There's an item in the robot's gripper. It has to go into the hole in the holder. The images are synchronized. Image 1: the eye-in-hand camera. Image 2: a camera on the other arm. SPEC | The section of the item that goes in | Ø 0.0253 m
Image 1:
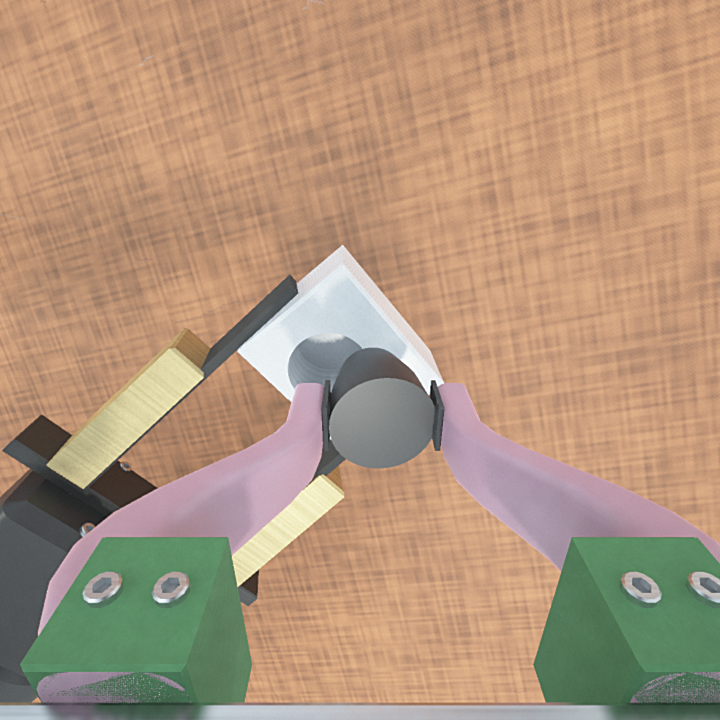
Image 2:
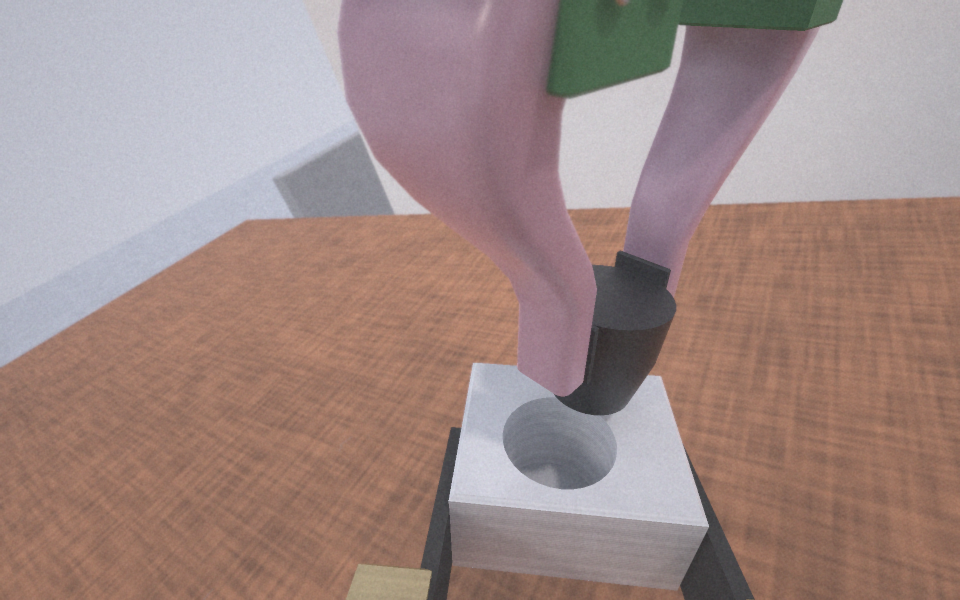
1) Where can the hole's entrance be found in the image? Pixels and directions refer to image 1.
[329, 371]

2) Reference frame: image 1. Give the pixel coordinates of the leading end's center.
[371, 376]

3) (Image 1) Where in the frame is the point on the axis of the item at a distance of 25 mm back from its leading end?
[382, 423]

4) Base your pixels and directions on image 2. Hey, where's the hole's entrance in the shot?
[559, 438]

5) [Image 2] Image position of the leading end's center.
[589, 386]

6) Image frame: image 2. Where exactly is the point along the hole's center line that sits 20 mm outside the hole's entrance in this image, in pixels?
[568, 374]

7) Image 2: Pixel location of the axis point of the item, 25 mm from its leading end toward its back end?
[608, 296]

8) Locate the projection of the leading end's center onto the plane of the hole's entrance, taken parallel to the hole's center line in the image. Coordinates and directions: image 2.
[585, 405]

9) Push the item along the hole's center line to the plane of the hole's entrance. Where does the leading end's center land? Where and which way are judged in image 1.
[369, 366]

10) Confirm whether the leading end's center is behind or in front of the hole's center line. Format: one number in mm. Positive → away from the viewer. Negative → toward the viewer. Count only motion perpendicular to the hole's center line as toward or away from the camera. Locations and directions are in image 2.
12.0

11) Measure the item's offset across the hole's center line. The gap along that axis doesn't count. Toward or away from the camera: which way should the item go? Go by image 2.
Toward the camera

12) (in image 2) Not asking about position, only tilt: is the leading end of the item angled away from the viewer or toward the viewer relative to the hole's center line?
toward

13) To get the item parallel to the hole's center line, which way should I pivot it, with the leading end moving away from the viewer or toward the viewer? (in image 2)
away

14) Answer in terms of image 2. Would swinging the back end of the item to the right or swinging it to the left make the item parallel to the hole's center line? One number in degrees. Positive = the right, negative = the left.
-1

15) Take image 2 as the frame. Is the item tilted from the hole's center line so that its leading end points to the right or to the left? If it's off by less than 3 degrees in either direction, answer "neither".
neither
